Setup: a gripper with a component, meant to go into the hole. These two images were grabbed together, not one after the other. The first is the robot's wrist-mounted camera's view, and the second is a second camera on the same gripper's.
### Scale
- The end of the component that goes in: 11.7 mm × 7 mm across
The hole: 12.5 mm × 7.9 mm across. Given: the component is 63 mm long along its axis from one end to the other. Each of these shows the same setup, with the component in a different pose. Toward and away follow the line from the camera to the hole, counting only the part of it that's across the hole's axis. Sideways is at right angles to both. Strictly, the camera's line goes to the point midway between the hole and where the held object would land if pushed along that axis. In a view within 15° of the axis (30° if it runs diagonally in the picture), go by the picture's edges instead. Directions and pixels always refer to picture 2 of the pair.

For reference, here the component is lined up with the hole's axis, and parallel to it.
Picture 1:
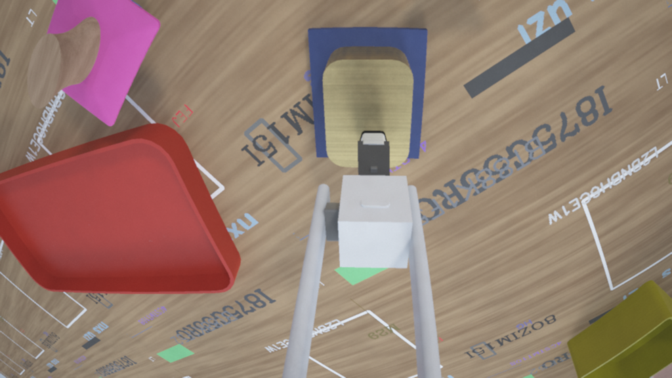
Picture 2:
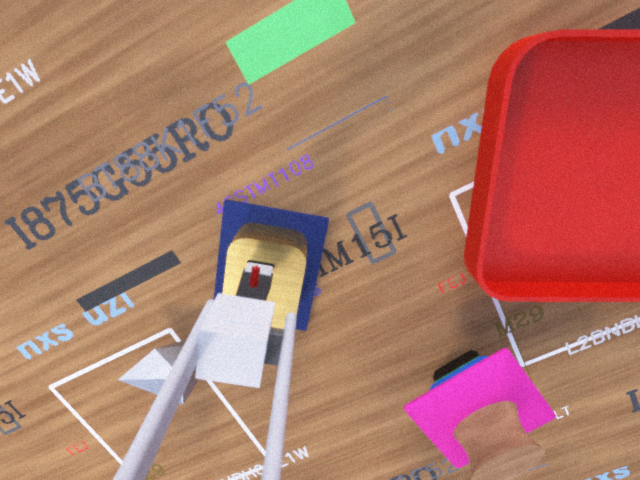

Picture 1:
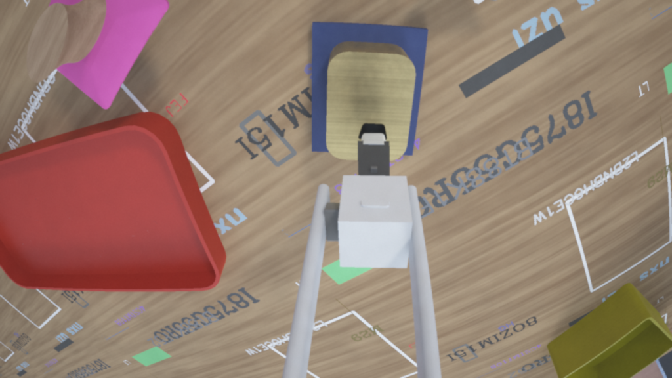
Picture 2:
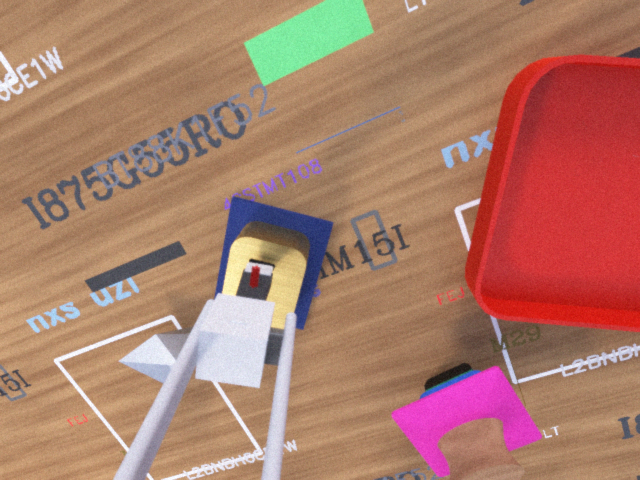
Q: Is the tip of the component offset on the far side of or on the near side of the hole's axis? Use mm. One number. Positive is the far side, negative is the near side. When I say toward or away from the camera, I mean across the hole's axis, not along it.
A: -1.5
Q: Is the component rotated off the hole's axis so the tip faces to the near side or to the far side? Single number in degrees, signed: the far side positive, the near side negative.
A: 2.6
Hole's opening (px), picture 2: [260, 268]
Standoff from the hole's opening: 5.2 mm

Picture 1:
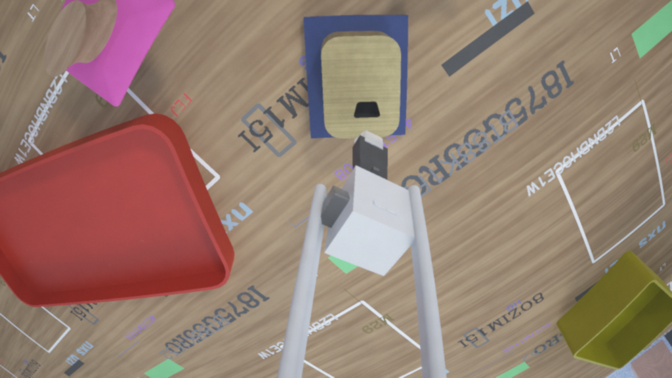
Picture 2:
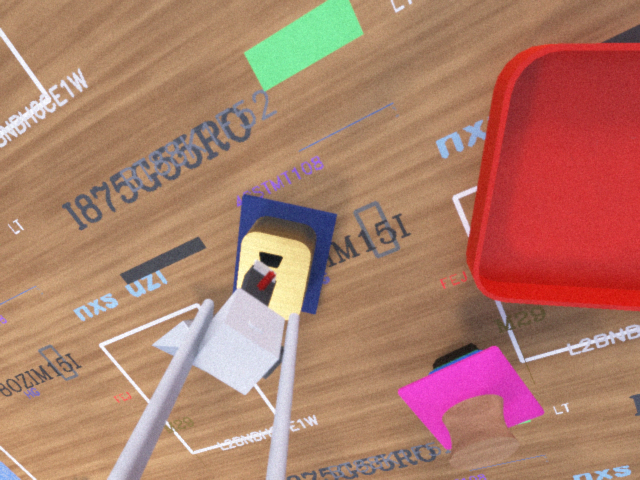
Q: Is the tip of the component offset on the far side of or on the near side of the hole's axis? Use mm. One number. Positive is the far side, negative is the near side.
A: -6.4
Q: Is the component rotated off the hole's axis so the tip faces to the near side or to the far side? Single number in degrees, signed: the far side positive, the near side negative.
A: 7.0
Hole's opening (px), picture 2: [270, 260]
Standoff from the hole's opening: 22.0 mm

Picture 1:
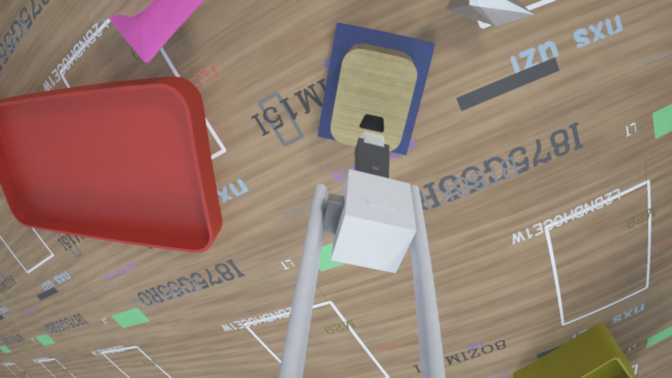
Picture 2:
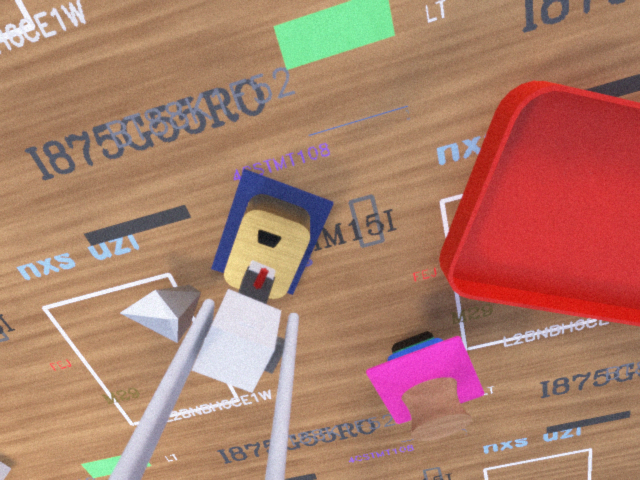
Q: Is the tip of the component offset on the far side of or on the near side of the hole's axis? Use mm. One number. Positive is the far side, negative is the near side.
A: 1.8
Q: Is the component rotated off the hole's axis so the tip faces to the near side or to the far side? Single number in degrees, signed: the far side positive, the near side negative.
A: 6.2
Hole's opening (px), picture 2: [268, 239]
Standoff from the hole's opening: 27.7 mm

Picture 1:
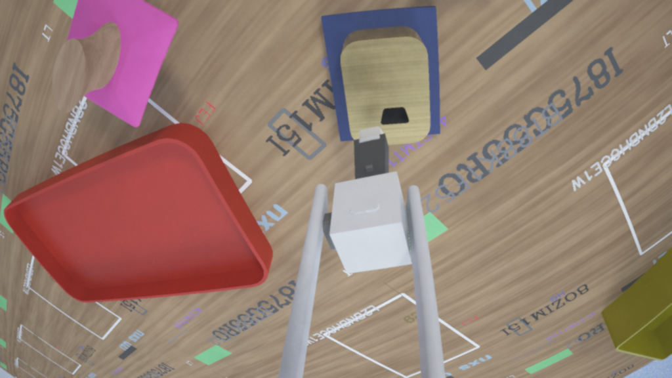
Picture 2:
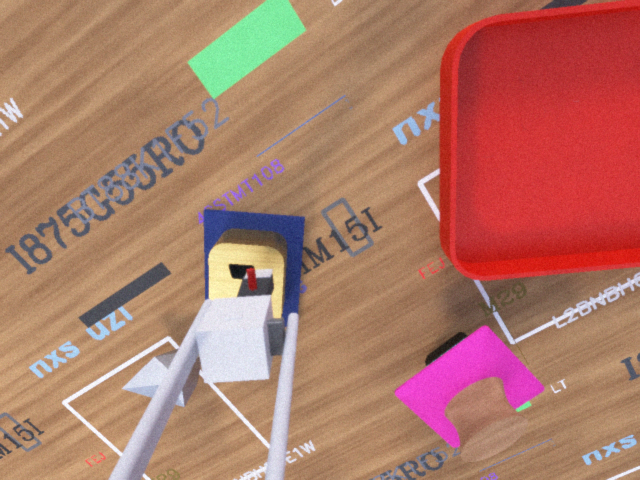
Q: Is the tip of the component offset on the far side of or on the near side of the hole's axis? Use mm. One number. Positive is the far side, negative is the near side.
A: -6.2
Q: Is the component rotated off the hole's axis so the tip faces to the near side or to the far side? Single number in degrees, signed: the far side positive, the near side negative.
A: 3.0
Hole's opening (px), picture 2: [241, 272]
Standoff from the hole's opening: 9.9 mm
